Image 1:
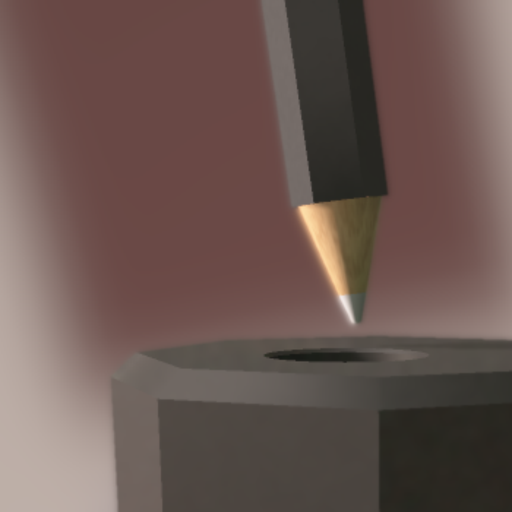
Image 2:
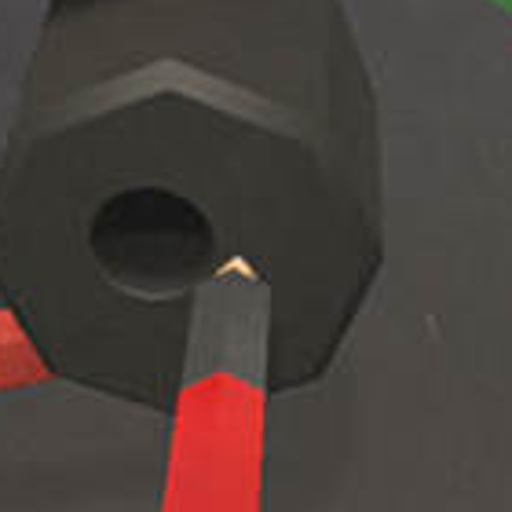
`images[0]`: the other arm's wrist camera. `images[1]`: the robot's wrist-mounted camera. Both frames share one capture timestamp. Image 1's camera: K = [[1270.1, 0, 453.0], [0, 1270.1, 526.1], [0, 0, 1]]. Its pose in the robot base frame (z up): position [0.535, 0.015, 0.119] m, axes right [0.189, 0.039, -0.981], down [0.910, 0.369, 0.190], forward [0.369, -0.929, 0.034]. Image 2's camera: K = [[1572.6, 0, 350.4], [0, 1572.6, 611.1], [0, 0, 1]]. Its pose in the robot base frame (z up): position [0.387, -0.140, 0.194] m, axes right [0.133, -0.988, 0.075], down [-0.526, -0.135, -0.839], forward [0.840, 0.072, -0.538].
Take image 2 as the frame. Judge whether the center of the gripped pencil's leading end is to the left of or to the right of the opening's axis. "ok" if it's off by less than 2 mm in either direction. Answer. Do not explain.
right
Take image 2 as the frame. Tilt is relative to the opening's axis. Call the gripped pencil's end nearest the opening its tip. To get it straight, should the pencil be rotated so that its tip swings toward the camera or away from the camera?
Toward the camera
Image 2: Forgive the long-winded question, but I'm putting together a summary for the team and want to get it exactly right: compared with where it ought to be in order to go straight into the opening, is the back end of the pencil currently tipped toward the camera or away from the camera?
Toward
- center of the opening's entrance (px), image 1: [346, 354]
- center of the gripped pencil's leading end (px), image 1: [357, 323]
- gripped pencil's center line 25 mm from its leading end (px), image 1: [319, 54]
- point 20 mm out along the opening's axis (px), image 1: [343, 123]
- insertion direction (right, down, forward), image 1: [-0.01, 0.98, 0.22]
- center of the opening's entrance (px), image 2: [152, 244]
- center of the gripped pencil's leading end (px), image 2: [238, 261]
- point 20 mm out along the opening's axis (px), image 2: [137, 342]
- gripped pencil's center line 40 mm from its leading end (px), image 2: [220, 436]
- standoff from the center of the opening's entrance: 2.2 mm
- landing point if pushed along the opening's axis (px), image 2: [238, 252]
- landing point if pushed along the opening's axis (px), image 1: [357, 345]
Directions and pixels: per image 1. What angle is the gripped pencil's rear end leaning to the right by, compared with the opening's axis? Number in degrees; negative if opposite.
-7
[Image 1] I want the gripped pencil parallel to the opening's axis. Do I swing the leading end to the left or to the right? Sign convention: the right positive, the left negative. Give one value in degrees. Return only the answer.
-7
